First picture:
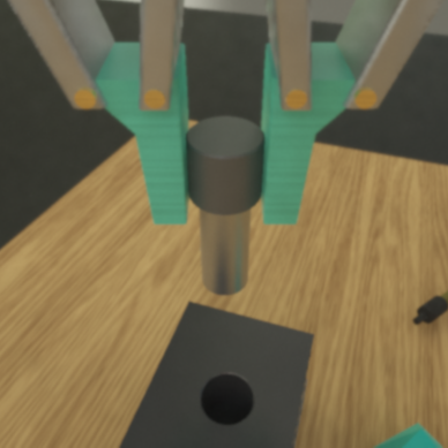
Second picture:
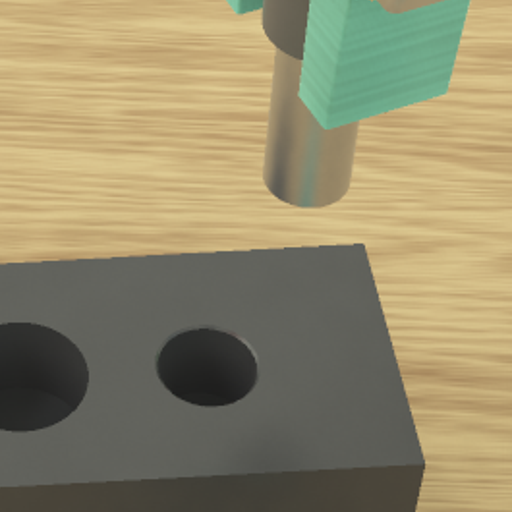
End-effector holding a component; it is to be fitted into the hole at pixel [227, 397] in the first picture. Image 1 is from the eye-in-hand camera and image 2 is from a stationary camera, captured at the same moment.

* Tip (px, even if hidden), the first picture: [224, 281]
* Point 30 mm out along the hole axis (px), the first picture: [227, 346]
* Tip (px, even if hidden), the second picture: [305, 184]
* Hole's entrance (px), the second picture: [207, 365]
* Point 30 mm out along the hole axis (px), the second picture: [216, 257]
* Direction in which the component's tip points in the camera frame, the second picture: [0.05, 0.75, 0.67]
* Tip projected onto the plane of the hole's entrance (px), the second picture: [286, 335]
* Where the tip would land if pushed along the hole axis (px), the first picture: [224, 354]
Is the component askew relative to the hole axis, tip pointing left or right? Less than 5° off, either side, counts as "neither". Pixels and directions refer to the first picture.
neither
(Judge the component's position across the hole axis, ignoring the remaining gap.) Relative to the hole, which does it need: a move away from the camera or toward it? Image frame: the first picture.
toward
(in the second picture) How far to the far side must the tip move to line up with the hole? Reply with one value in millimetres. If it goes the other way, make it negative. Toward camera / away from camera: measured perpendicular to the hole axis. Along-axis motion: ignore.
-9.7
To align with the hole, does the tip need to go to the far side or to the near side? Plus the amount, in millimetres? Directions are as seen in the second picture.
Near side, 9.7 mm
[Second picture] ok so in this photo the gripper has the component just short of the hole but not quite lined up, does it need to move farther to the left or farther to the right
farther to the left
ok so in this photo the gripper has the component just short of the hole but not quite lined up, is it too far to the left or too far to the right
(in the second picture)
too far to the right
